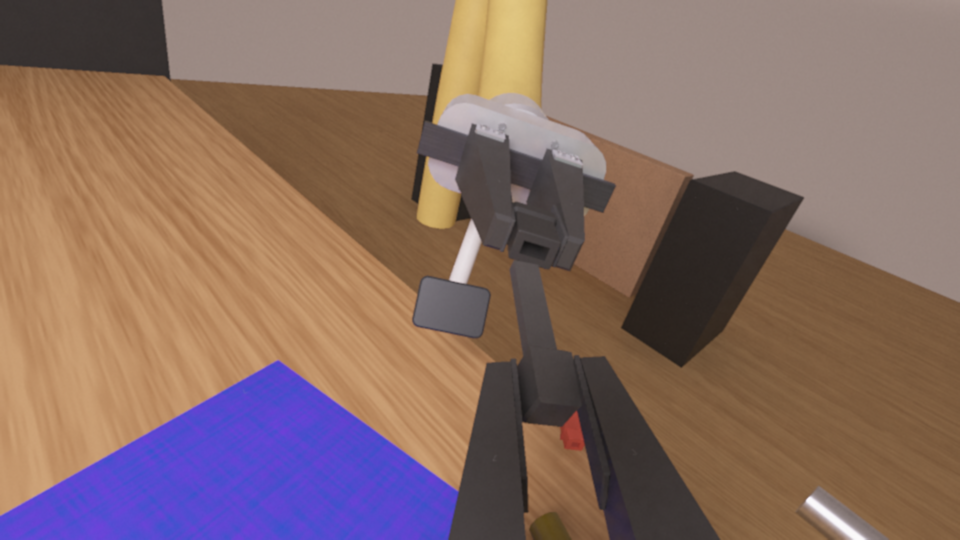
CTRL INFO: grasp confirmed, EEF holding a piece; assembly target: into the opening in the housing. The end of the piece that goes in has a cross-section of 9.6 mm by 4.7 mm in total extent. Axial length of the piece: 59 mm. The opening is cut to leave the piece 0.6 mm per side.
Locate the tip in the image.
(523, 267)

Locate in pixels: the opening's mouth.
(534, 250)

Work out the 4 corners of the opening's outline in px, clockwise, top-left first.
(524, 240), (550, 248), (544, 261), (518, 253)

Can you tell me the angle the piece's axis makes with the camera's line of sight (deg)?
44°

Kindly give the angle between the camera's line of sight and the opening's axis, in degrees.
26°

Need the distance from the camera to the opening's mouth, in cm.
17.8 cm

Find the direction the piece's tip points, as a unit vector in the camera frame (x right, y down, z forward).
[-0.06, -0.69, 0.72]

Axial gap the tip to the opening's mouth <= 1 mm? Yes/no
no

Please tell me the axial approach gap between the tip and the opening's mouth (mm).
11.6 mm

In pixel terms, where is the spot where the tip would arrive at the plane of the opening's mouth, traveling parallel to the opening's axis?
(521, 253)

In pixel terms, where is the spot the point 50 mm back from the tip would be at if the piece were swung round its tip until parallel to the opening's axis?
(536, 351)

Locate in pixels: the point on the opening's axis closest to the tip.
(537, 264)

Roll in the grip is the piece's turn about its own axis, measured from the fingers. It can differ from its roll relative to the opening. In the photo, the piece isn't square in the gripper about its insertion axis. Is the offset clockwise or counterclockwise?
Clockwise

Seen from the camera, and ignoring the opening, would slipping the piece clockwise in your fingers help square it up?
No

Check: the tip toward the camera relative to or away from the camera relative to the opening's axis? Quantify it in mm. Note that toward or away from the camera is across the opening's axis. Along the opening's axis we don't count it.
away, 0.2 mm

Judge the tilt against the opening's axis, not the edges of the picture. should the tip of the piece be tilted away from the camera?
yes

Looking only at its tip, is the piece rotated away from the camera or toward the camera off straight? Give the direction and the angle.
Toward the camera, 17°

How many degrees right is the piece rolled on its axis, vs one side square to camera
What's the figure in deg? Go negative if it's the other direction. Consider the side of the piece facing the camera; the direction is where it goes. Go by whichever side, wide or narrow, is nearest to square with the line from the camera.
+30

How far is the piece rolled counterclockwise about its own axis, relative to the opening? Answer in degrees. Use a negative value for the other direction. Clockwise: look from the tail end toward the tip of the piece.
0

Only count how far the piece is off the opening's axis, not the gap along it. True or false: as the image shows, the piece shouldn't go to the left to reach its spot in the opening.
True

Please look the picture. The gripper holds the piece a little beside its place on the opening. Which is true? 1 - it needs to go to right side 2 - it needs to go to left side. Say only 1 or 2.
1

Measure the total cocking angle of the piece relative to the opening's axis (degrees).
17°
